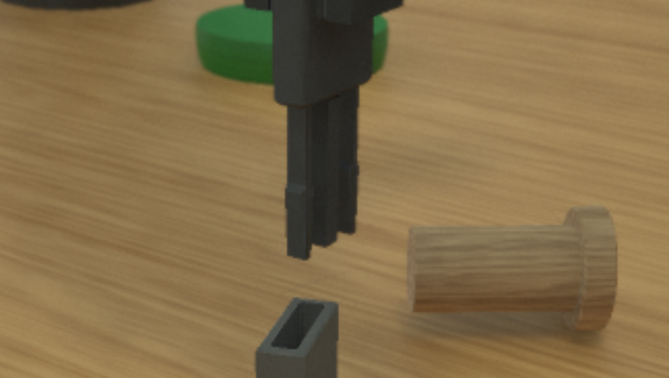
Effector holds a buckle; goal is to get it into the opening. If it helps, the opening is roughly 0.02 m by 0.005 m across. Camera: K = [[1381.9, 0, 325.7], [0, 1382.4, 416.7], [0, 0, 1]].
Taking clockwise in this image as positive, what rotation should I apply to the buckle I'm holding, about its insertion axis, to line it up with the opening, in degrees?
-18°
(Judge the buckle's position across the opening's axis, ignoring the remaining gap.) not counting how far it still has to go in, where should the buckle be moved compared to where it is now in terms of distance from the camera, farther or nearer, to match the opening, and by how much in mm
nearer, 16 mm
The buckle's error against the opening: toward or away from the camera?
Away
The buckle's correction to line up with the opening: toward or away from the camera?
Toward
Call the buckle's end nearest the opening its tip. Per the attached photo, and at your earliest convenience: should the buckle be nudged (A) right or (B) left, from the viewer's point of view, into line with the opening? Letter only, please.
B
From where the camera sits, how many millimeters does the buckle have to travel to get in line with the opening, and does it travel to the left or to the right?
4 mm, to the left
